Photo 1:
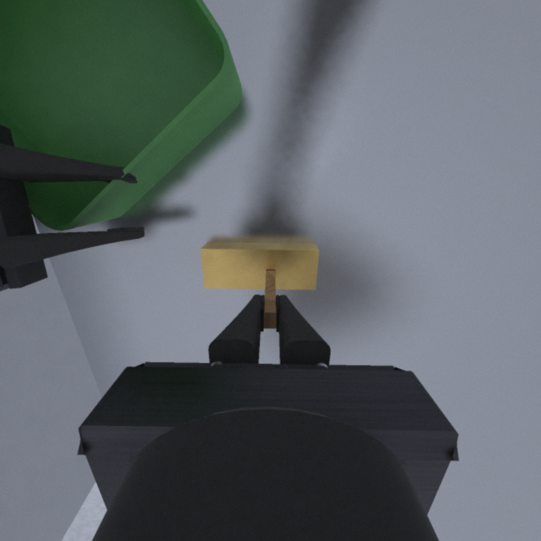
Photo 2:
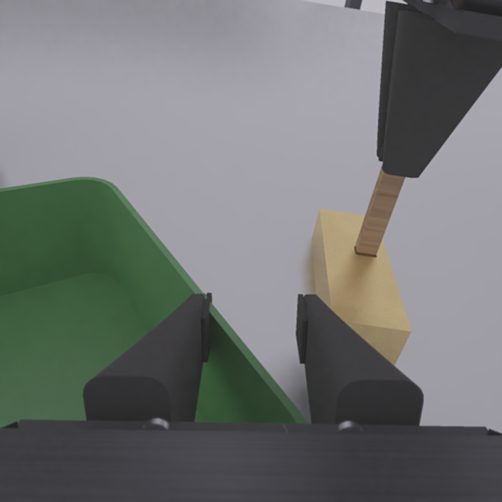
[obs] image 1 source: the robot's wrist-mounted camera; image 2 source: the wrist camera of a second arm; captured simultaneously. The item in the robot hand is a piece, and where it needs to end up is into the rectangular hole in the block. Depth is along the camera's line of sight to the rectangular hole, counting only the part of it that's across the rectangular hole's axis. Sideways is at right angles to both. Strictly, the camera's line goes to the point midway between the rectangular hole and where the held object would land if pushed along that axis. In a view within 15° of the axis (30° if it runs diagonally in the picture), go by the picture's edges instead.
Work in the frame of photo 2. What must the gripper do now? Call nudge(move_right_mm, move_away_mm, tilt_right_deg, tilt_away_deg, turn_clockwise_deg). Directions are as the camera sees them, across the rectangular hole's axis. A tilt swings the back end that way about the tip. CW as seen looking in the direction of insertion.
nudge(0.1, -0.1, 0, 0, 0)
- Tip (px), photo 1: (270, 276)
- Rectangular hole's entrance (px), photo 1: (270, 275)
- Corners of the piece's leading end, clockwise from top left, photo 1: (266, 270), (275, 270), (274, 282), (266, 282)
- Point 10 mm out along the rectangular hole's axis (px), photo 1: (270, 280)
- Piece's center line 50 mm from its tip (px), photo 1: (270, 307)
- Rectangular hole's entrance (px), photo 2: (365, 251)
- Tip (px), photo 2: (365, 249)
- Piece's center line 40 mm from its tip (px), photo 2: (390, 180)
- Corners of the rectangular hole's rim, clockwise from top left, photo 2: (354, 245), (374, 248), (376, 257), (356, 254)
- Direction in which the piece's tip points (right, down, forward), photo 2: [-0.14, 0.80, 0.58]
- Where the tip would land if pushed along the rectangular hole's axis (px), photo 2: (365, 251)
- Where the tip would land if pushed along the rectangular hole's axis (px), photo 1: (270, 275)
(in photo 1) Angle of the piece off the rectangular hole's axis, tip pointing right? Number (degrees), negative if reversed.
0
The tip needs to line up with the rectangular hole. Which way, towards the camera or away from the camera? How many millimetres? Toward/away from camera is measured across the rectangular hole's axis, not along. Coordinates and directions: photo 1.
Away, 0.1 mm
